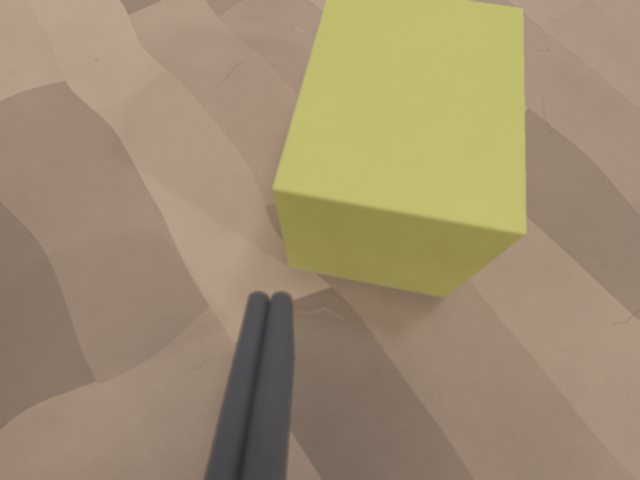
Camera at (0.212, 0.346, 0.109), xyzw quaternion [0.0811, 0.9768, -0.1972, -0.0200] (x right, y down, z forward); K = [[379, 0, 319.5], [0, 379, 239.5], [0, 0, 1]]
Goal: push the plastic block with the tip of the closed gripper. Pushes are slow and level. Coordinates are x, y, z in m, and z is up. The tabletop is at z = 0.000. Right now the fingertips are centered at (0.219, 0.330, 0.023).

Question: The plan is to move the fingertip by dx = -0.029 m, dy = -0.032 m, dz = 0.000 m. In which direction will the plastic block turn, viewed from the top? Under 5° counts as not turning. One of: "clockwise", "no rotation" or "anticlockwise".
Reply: no rotation
